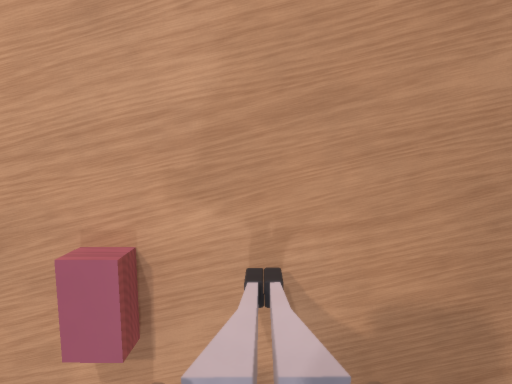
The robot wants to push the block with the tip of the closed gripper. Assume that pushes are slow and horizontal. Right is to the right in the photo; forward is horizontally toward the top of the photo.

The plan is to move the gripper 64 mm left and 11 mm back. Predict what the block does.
It slides along with almost no turn.

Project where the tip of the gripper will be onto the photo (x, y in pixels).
(115, 302)

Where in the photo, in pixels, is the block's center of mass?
(100, 302)

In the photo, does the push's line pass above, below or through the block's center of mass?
Through it
